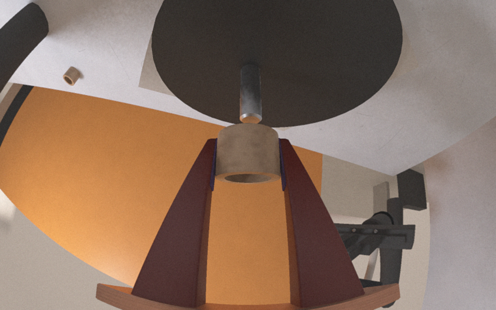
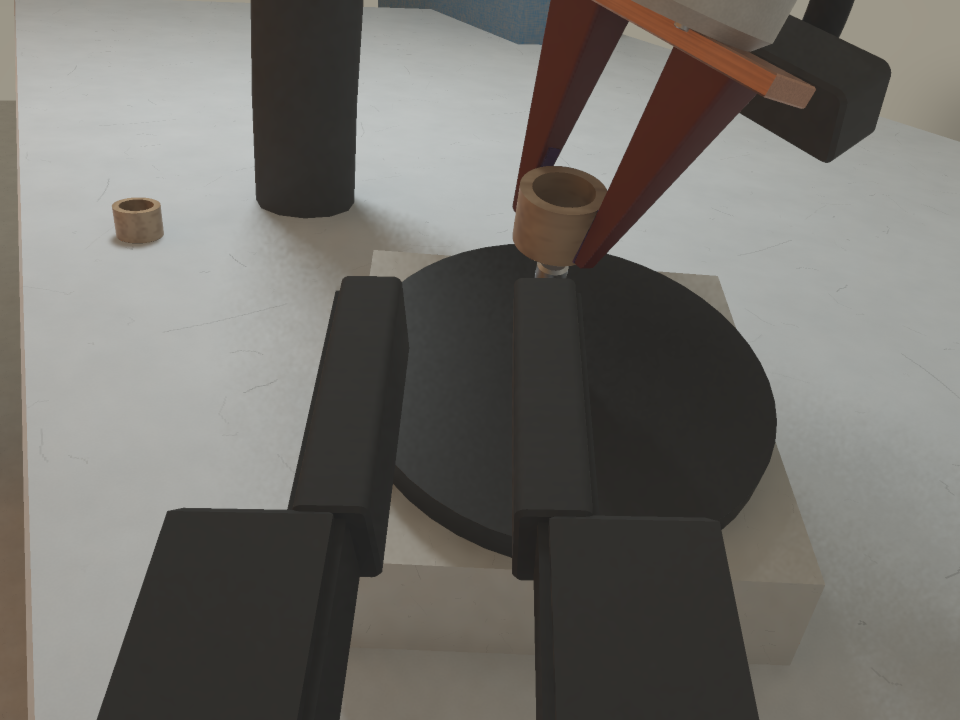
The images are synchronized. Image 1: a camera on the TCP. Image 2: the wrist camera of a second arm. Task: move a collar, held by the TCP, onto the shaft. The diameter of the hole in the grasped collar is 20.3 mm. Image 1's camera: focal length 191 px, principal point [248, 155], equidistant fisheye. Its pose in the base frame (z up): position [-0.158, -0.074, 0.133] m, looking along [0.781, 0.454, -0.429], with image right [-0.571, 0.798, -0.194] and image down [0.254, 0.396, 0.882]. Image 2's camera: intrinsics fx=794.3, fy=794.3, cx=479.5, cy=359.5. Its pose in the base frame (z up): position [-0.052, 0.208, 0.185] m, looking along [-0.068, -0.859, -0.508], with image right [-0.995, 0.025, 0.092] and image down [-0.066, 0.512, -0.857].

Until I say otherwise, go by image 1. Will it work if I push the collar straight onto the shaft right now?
Yes. It's lined up and straight, so guide it straight on.
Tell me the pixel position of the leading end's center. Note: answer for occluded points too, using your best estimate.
[248, 136]
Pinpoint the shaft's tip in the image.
[250, 120]
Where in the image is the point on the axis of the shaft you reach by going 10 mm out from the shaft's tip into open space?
[250, 139]
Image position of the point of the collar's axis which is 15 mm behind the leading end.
[247, 168]
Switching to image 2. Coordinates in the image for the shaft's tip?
[553, 262]
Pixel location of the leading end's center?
[554, 240]
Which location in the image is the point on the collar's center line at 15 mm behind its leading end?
[561, 202]
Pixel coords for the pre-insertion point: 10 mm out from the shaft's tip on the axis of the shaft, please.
[558, 238]
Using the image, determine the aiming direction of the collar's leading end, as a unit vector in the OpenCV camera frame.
[-0.09, 0.71, 0.70]
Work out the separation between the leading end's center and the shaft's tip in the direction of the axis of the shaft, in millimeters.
8.3 mm
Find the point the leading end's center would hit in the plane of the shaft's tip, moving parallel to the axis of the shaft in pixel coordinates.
[550, 260]
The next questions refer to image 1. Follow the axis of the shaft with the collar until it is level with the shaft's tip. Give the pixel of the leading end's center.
[248, 120]
